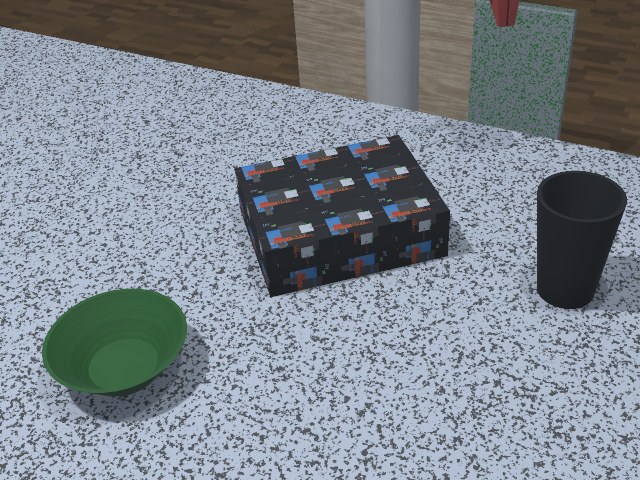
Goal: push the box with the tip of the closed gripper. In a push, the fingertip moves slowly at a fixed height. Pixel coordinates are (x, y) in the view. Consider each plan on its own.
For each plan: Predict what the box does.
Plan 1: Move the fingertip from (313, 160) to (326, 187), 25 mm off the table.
It slides along with almost no turn.
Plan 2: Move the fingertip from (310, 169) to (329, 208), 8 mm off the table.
It slides along with almost no turn.
